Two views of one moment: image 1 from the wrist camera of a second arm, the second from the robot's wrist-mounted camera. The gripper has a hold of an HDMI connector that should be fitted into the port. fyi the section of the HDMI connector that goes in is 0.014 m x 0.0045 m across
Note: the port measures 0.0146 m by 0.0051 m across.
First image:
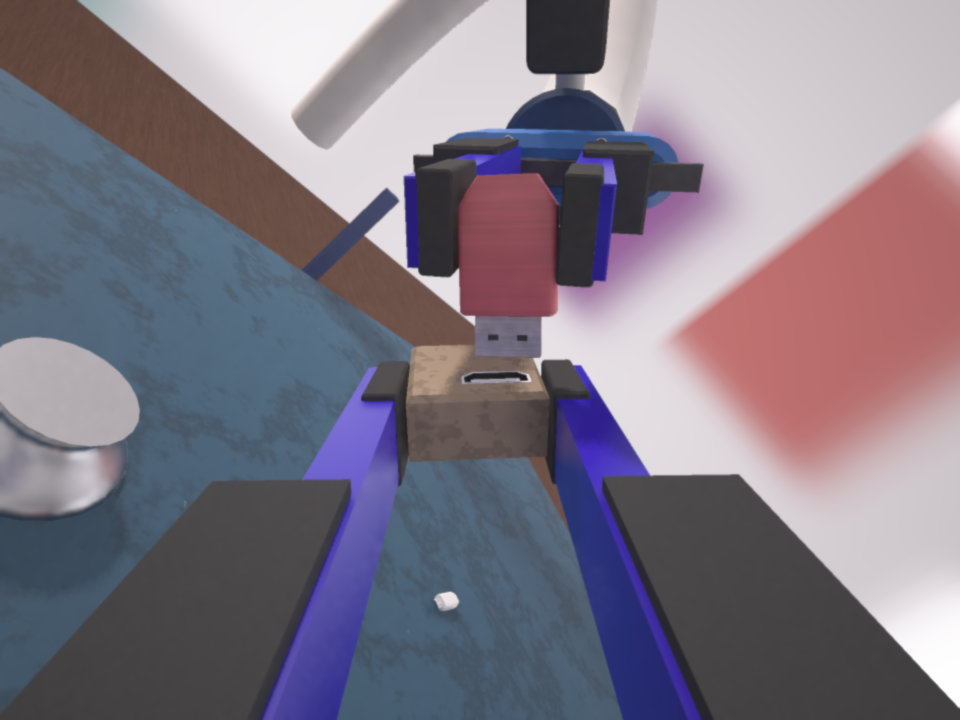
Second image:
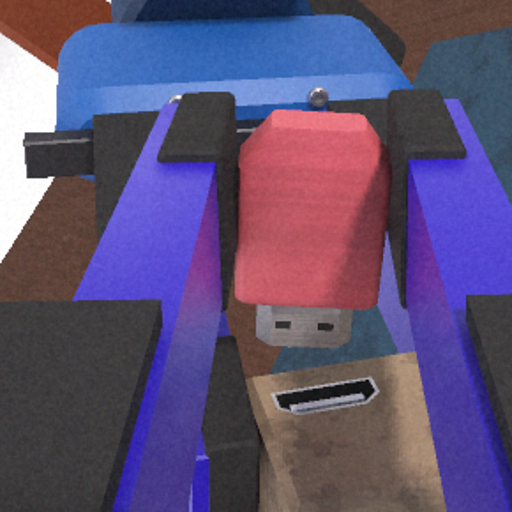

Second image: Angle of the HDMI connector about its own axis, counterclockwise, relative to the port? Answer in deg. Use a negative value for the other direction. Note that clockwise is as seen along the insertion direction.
-16
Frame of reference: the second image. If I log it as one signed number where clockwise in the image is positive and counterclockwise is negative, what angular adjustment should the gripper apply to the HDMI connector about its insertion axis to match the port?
-16°
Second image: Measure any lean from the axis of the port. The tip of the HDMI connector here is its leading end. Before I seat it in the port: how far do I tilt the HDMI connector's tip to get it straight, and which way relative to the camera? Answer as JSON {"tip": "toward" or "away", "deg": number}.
{"tip": "toward", "deg": 10}
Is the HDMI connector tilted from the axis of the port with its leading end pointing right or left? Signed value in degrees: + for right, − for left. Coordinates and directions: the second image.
-3
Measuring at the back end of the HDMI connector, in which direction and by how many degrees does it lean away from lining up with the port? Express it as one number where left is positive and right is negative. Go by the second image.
-3°
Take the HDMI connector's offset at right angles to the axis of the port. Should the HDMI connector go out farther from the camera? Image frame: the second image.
No
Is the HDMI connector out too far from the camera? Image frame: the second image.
Yes
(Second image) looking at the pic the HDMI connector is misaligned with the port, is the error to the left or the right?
to the left
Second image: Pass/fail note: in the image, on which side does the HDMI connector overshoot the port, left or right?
Left
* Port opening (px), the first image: (495, 377)
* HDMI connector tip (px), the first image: (509, 355)
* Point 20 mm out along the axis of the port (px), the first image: (496, 293)
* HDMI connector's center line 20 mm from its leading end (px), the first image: (508, 261)
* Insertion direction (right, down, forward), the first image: [0.00, 0.92, 0.40]
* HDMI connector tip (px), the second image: (302, 337)
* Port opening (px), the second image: (327, 397)
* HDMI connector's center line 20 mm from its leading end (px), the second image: (310, 227)
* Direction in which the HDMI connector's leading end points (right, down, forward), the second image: [-0.06, 0.88, 0.48]
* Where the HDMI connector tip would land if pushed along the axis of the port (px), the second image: (302, 380)
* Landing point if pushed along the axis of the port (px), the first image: (508, 386)
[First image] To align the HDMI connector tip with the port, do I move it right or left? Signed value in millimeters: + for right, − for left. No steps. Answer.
-3.0
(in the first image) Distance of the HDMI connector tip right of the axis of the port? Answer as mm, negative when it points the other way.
3.0
